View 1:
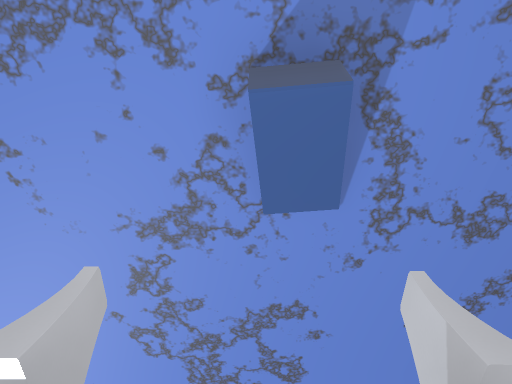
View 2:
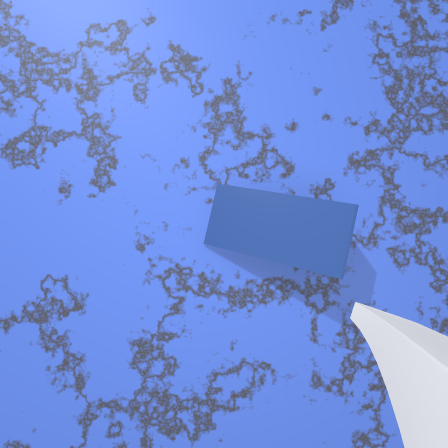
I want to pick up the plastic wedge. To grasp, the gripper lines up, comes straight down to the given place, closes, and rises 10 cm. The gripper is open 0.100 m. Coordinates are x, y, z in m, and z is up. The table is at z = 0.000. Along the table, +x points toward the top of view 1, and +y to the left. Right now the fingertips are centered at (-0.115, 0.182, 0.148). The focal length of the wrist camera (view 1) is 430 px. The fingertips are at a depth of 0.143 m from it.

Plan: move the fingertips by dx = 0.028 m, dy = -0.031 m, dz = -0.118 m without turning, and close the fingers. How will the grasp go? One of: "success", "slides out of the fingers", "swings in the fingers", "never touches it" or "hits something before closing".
success
